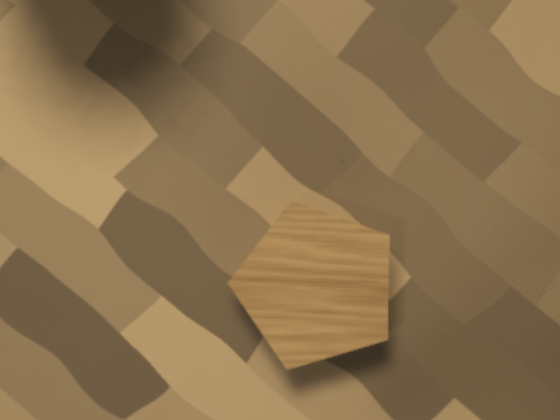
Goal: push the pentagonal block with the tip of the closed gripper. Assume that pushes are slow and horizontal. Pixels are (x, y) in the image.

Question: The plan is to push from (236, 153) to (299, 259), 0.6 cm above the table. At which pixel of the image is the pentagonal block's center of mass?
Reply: (315, 285)

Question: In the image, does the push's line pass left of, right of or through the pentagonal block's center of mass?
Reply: Through it

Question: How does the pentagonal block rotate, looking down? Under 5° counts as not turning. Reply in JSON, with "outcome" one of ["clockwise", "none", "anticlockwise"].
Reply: {"outcome": "none"}
